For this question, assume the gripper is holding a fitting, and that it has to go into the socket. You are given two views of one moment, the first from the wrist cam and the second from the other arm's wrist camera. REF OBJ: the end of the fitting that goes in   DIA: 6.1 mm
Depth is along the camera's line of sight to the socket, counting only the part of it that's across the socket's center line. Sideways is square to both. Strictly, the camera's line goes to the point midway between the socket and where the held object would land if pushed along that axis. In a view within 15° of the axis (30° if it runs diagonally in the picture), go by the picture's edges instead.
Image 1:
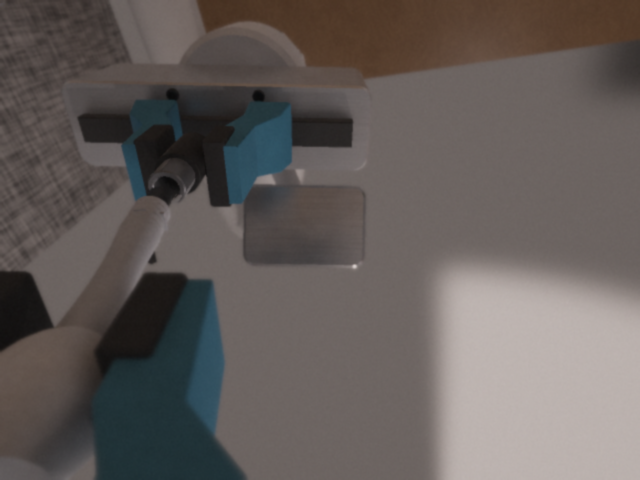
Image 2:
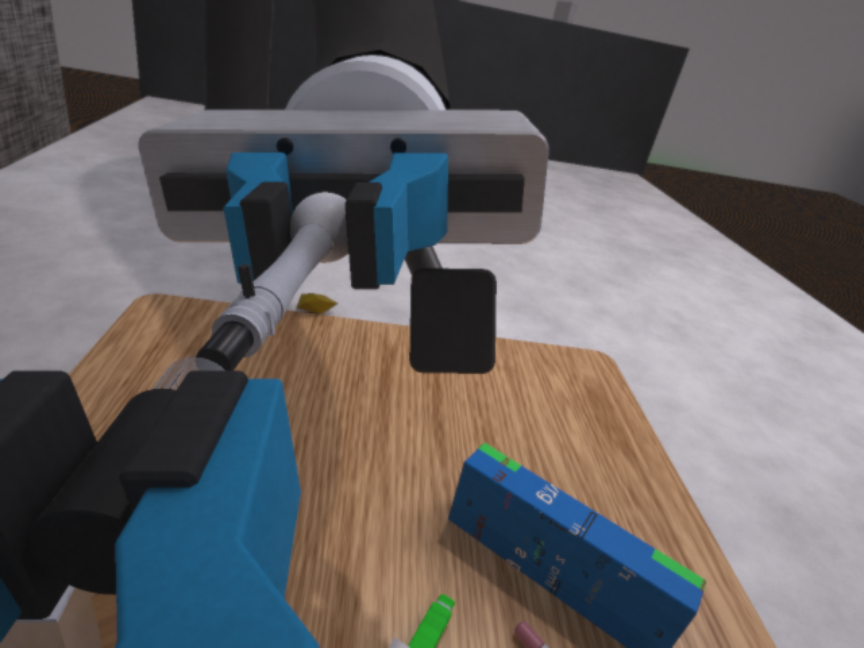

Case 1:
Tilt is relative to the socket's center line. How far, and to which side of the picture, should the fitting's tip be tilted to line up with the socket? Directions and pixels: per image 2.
5° to the right
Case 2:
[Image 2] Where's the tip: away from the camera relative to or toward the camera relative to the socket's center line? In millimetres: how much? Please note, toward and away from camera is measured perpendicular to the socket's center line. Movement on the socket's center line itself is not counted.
0.0 mm
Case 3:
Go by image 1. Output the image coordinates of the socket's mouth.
(166, 188)
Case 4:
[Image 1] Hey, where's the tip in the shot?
(160, 196)
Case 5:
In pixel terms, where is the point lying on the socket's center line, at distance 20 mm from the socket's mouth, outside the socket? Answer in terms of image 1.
(137, 224)
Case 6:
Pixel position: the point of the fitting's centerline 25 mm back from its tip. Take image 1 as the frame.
(132, 247)
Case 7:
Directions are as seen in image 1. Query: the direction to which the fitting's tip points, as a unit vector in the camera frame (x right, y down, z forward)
[-0.10, -0.52, 0.85]
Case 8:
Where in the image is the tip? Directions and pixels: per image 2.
(213, 364)
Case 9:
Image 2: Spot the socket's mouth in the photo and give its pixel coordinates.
(201, 384)
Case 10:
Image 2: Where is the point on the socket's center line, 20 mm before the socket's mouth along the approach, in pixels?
(241, 318)
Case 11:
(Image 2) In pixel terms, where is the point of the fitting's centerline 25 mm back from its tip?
(271, 293)
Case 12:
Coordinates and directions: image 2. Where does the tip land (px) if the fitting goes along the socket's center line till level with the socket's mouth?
(201, 384)
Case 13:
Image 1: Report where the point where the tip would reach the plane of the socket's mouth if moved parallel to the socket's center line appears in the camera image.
(166, 188)
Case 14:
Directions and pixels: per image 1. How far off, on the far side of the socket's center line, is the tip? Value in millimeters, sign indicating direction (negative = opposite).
0.0
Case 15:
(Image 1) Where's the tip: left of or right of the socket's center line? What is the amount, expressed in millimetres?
0.0 mm
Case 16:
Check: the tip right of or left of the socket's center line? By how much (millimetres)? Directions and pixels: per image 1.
0.0 mm
